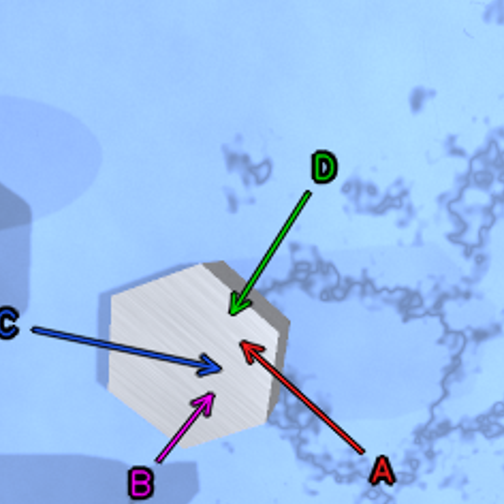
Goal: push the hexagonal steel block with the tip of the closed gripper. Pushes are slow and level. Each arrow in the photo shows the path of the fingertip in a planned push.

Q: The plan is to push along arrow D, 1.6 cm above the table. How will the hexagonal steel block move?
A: It slides along with almost no turn.
